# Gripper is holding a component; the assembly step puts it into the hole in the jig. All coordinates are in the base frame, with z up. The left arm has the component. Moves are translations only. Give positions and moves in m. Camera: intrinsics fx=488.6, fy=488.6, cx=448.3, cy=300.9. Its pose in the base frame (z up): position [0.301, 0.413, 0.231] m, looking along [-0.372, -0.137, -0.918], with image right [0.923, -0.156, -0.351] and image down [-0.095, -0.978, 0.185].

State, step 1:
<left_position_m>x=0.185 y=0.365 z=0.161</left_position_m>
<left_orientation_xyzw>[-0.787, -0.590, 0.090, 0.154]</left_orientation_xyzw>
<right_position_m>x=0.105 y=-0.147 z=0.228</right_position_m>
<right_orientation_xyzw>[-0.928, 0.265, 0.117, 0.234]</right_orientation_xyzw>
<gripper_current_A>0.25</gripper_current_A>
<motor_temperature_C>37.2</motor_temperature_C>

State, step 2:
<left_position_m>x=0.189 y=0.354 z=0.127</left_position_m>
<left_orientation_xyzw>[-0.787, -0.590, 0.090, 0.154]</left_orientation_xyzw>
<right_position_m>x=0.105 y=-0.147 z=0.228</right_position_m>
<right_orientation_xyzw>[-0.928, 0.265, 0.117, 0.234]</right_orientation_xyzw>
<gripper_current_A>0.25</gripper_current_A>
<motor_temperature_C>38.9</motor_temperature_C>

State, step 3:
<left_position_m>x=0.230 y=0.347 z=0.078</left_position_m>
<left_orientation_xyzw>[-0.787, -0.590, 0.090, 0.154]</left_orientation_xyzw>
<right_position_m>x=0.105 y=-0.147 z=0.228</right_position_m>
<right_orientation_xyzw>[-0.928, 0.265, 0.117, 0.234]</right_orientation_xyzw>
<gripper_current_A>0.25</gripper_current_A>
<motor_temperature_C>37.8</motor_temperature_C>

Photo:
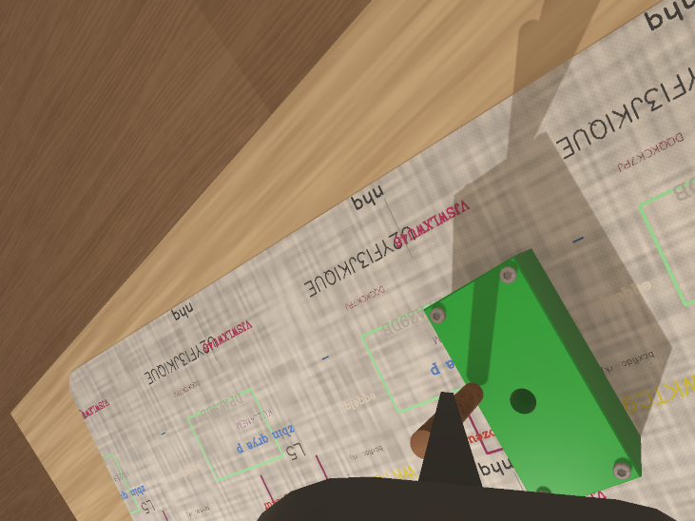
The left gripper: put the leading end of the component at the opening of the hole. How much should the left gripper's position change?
x=0.020 y=-0.006 z=-0.005
